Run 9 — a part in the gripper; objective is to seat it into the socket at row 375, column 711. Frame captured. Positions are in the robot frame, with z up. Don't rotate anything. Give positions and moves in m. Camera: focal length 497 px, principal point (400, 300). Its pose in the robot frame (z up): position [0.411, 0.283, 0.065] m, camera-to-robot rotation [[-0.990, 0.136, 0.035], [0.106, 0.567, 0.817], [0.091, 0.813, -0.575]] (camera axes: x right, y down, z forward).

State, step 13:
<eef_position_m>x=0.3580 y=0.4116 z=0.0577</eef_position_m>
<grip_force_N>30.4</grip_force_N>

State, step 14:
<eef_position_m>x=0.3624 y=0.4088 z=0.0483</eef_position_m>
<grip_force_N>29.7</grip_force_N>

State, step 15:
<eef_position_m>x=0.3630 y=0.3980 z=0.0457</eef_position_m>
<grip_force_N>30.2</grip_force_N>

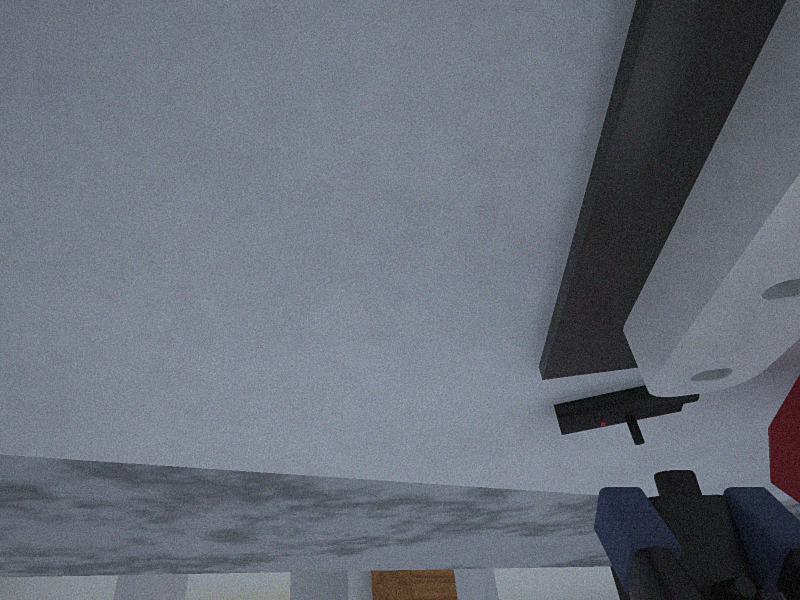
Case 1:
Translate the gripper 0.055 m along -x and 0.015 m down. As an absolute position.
x=0.3080 y=0.3980 z=0.0307

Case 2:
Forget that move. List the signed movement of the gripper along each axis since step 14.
x=0.0006 y=-0.0108 z=-0.0026

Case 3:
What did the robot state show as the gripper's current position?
x=0.3630 y=0.3980 z=0.0457
